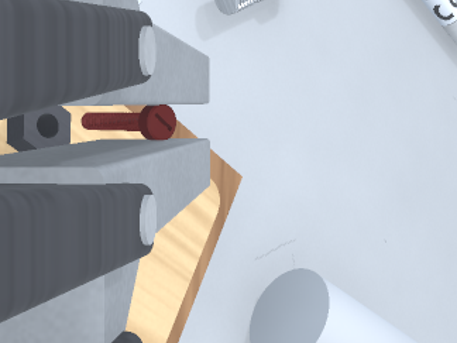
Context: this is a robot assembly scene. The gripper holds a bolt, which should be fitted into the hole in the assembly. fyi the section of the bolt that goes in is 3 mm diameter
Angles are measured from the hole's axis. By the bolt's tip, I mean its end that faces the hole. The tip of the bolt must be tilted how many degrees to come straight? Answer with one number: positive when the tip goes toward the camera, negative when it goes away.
+2°
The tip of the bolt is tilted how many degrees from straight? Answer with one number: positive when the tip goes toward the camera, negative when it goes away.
-2°
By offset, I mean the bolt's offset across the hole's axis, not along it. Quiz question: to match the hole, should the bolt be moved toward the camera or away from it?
Toward it
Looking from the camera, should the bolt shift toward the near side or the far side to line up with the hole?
Near side
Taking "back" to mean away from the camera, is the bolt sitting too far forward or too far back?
too far back
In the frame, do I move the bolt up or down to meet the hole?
up
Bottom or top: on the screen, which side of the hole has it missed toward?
bottom
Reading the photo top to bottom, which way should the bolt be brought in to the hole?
Toward the top
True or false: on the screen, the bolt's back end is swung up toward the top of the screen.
False
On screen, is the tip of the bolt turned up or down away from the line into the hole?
up
